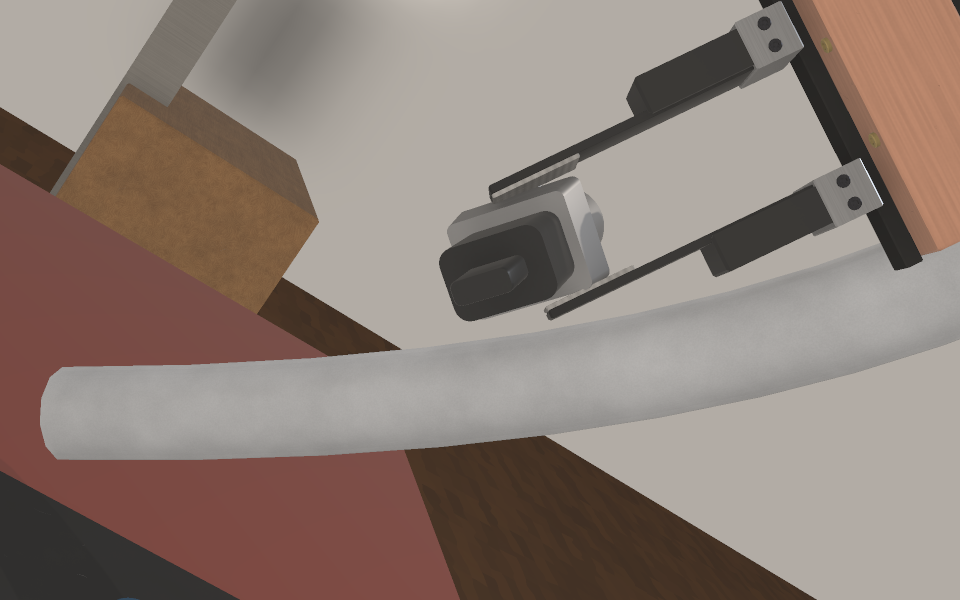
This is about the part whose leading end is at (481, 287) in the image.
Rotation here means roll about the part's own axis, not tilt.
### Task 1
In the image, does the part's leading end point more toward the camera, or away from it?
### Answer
Toward

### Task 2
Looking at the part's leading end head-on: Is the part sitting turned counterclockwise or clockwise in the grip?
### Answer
Clockwise
